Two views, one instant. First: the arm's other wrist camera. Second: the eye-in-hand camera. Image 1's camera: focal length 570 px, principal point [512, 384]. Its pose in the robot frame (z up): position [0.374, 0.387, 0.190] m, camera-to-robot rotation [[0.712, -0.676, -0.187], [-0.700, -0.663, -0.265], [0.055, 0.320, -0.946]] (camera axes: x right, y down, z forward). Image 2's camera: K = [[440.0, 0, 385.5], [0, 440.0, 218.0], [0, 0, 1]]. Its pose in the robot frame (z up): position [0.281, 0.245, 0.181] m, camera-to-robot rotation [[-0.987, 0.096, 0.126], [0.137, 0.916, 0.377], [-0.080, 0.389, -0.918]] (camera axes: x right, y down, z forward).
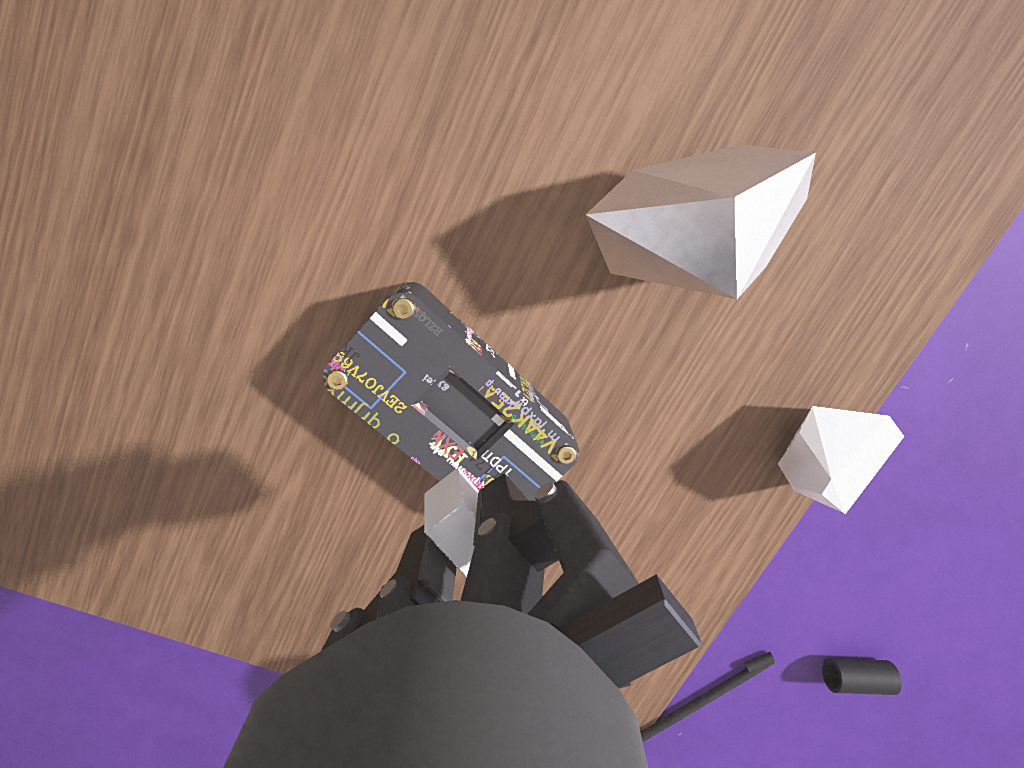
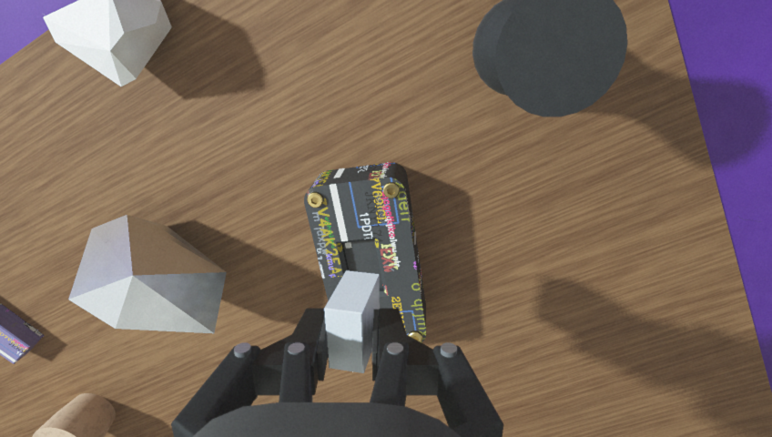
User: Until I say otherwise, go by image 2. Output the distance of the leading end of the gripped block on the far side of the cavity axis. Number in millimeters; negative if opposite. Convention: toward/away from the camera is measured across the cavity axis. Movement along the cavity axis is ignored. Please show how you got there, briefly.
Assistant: Image 2: leading end at [363, 300], cavity at [362, 269]
Image 1: leading end at [467, 509], cavity at [463, 414]
Let g be the gap along the axis, d the offset away from image 2's camera, and s the offset to the right in image 2
s ≈ 3.2 mm
In image 2 it looks 10.4 mm out along the axis: 0.51 g + 0.86 d - 0.01 s = 10.4
In image 1 it looks 26.2 mm out along the axis: 0.37 g - 0.81 d + 0.45 s = 26.2
Solving: g = 40.7 mm, d = -12.0 mm
=> -12.0

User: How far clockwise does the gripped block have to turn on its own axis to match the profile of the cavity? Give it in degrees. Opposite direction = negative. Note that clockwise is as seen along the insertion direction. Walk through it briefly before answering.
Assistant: Across its leading end, its midline runs from [347, 298] to [379, 302]
Matched to the cavity, that would run from [347, 300] to [379, 300]
So it's rolled about 9° clockwise
=> -9

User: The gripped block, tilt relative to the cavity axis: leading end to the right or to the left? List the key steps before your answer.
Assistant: Leading end at [363, 300]
20 mm back along its center line: [347, 336]
If it were straight, that would be at [355, 335]
The difference has a component of 7.9 px to the left
At about 3.18 px/mm, that's 7.9 / 3.18 = 2.5 mm
Its back end leans asin(2.5 / 20) = 7° that way, so its leading end points to the right
=> Right
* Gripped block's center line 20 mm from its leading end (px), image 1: [473, 545]
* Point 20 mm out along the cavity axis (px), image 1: [461, 439]
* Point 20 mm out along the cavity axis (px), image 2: [356, 293]
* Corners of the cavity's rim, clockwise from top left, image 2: [340, 245], [374, 241], [383, 293], [351, 296]
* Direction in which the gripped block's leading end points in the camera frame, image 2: [0.21, -0.40, 0.89]
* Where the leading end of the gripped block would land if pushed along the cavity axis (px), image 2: [375, 248]
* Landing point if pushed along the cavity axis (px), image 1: [469, 447]
